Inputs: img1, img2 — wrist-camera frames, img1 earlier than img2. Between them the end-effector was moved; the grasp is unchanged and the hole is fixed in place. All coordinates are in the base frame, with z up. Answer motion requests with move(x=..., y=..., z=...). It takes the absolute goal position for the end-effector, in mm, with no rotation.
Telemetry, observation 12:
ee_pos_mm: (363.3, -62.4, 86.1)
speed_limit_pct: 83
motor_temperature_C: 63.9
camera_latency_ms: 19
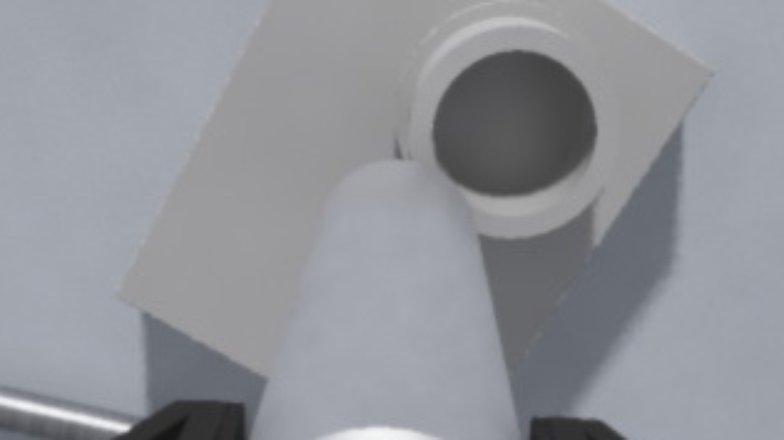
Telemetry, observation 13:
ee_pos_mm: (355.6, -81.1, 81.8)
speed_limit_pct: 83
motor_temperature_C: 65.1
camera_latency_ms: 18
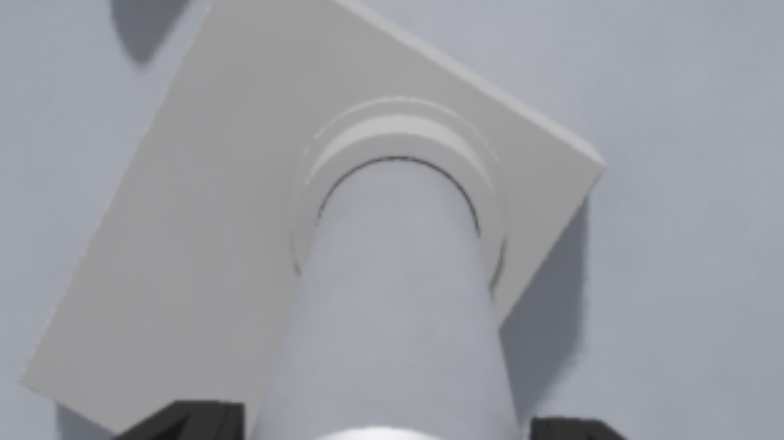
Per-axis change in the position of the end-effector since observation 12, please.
(-7.7, -18.7, -4.3)
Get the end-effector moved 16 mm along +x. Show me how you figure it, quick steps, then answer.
Now at (355.6, -81.1, 81.8)
Move by (16.0, 0.0, 0.0)
x: 355.6 + 16.0 = 371.6
y: -81.1 + 0.0 = -81.1
z: 81.8 + 0.0 = 81.8
=> move(x=371.6, y=-81.1, z=81.8)
